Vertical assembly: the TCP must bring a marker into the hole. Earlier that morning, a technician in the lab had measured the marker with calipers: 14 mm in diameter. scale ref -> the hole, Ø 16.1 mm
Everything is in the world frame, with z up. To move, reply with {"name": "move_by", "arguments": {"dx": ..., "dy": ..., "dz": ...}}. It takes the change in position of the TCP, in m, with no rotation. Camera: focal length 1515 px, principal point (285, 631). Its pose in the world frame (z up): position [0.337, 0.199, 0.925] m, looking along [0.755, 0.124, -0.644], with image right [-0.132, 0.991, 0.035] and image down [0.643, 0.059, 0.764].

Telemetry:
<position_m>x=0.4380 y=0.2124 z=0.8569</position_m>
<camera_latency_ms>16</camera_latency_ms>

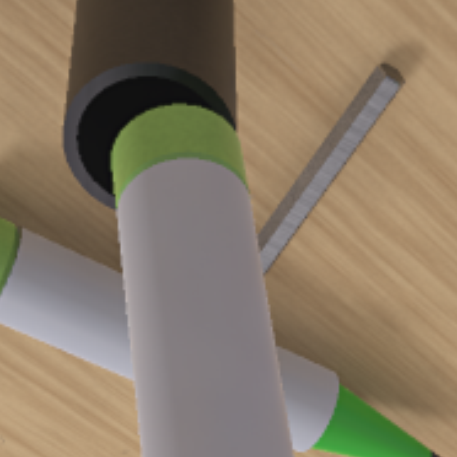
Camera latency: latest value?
16 ms

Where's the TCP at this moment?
x=0.4380 y=0.2124 z=0.8569

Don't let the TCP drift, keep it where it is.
{"name": "move_by", "arguments": {"dx": 0.0000, "dy": 0.0000, "dz": 0.0000}}

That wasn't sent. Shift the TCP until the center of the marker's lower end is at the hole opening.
{"name": "move_by", "arguments": {"dx": 0.0020, "dy": -0.0027, "dz": -0.0044}}
